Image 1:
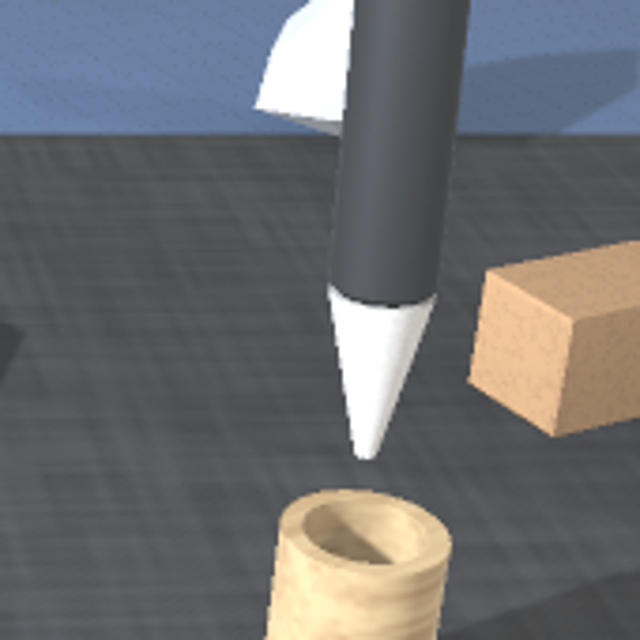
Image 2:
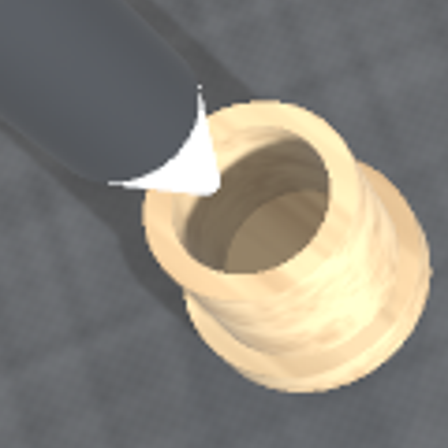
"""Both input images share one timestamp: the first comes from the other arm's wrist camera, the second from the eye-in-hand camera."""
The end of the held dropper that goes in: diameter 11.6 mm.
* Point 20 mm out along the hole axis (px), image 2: (192, 125)
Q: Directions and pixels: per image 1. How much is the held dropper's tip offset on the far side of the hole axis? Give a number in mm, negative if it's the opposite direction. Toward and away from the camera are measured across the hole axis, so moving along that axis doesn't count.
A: 2
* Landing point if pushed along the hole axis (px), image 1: (355, 523)
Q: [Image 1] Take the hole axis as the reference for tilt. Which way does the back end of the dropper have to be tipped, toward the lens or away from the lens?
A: Toward the lens
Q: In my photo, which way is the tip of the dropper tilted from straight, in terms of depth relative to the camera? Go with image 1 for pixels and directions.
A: Toward the camera
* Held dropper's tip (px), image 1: (365, 454)
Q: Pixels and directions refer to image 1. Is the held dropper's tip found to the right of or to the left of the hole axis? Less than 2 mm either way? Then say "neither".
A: neither
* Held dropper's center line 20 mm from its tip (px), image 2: (126, 113)
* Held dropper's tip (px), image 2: (206, 182)
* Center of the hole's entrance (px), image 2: (251, 199)
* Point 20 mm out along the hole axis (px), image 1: (388, 373)
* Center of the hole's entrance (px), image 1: (365, 531)
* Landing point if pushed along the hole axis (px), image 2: (232, 213)
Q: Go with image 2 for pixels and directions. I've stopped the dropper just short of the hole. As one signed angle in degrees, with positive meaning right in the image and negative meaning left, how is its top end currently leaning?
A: -2.7°
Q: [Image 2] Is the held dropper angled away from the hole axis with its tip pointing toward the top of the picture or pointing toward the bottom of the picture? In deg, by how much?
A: 2.3 degrees up
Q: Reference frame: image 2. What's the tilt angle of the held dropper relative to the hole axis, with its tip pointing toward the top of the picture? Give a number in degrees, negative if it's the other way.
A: 2.3
